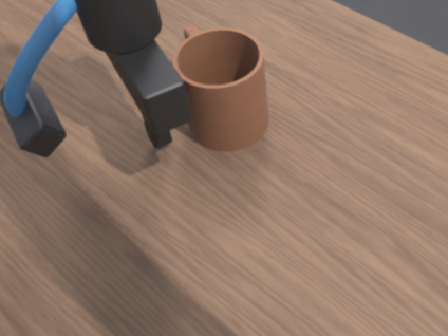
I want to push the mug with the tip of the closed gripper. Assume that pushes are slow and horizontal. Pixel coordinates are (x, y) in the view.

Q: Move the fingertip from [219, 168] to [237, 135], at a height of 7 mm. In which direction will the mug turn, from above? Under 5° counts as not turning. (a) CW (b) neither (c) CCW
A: c

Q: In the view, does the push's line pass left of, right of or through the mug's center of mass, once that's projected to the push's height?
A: Right of it

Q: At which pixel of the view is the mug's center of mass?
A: [222, 91]

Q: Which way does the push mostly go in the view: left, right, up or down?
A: up
